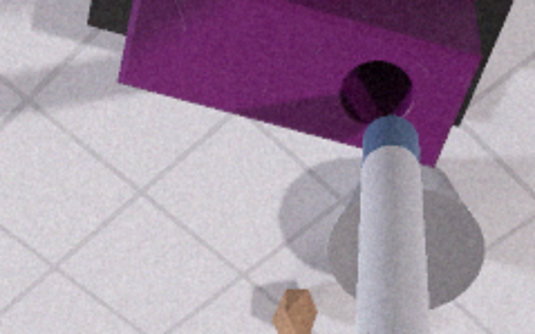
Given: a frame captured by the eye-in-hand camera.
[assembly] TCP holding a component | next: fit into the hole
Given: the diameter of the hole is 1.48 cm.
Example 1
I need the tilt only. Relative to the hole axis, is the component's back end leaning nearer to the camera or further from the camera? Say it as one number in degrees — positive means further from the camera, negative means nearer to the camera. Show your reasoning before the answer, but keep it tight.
If it were straight, the component would be seen about 32° from end-on
It's seen about 24° from end-on
Its back end leans 32 - 24 = 8° nearer to the camera, so its leading end points further from the camera
Final answer: -8

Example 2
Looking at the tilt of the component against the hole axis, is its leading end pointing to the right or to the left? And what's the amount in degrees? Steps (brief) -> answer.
Leading end at (390, 139)
50 mm back along its center line: (392, 271)
If it were straight, that would be at (392, 304)
The difference has a component of 0.6 px to the left
At about 6.32 px/mm, that's 0.6 / 6.32 = 0.1 mm
Its back end leans asin(0.1 / 50) = 0° that way
Final answer: 0°

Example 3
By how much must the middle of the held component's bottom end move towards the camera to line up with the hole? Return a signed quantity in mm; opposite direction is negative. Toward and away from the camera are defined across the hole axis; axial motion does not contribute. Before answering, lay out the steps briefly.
Leading end at (390, 139), hole at (376, 94)
Gap along the axis ≈ 15.0 mm
Pushed straight in, it lands at (390, 100)
Its miss has a component of 6.0 px further from the camera
Scale that way ≈ 4.35 px/mm
Offset = 6.0 / 4.35 = 1.4 mm
Final answer: 1.4

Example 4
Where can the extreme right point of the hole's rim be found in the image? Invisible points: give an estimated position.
(413, 93)

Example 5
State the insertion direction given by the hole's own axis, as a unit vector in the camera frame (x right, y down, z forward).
[0.06, -0.65, 0.76]

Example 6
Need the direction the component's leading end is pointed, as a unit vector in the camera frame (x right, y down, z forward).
[0.07, -0.54, 0.84]
